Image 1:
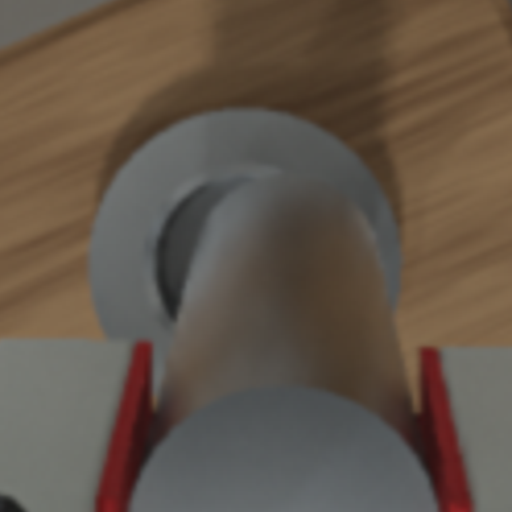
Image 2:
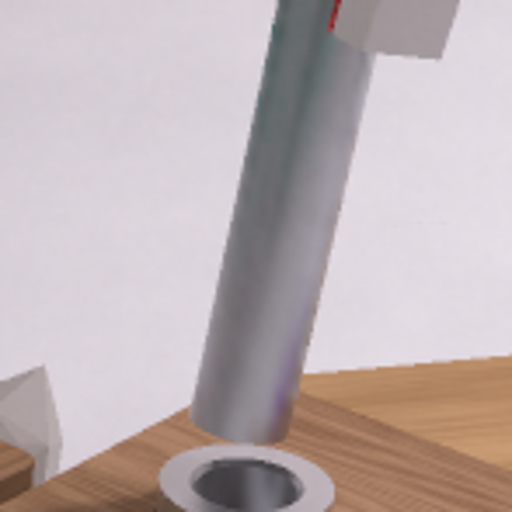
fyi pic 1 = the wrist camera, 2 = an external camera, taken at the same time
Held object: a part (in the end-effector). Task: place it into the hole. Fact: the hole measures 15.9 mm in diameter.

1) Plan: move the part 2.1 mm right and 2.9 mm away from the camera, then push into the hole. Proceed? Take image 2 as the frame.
No. That move goes the wrong way. Swing the part's back end 6° left and 4° toward the camera, pivoting on its tip. Move the part 2.1 mm right and 2.9 mm toward the camera. Then slide it straight in.
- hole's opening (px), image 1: [244, 265]
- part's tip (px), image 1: [286, 265]
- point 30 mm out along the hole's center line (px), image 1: [237, 274]
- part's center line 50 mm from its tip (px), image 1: [285, 387]
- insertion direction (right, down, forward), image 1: [0.03, 0.07, 1.00]
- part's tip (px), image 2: [239, 423]
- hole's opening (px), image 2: [246, 484]
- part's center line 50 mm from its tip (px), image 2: [309, 108]
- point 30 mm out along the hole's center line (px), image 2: [265, 304]
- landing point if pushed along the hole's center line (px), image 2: [234, 474]
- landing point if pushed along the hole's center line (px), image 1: [286, 263]
